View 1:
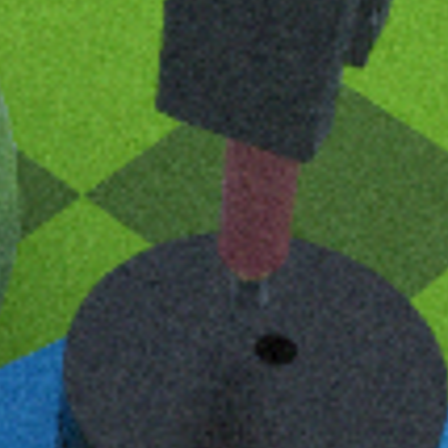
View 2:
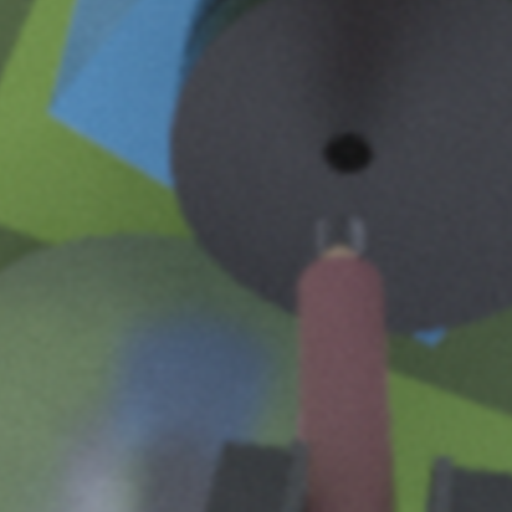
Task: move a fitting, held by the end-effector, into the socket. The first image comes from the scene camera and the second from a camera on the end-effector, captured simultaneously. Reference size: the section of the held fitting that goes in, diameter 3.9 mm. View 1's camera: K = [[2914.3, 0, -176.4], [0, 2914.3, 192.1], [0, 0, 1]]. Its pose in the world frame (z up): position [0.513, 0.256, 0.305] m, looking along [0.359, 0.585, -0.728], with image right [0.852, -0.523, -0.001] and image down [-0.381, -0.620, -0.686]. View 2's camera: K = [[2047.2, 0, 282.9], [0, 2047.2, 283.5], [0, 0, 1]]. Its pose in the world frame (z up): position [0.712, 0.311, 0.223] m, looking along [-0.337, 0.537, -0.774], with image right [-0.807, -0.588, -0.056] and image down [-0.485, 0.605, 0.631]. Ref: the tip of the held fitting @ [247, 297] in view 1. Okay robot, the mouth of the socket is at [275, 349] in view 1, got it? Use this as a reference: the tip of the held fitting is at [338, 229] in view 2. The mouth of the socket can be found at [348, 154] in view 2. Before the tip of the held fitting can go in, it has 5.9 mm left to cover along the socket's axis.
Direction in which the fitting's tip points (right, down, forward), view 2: [0.00, -0.65, 0.76]
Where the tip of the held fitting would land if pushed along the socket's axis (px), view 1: [241, 335]
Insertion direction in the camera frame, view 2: [0.06, -0.63, 0.77]
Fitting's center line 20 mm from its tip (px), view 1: [261, 166]
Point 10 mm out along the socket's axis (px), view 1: [286, 284]
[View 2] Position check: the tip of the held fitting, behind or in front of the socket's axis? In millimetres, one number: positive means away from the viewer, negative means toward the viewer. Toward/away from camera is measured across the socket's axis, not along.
+3.8
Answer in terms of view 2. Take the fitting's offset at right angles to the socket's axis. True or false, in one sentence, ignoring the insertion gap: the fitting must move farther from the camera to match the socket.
False, it must not move farther from the camera.
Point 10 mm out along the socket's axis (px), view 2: [344, 223]
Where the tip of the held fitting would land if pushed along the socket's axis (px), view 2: [341, 188]
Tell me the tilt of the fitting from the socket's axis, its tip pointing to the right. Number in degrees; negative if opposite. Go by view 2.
-3
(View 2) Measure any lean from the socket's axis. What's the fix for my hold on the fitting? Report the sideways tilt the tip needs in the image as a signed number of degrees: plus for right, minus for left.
3°
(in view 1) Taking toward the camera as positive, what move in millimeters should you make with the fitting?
1.2 mm
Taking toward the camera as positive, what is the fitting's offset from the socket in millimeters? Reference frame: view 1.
-1.2 mm
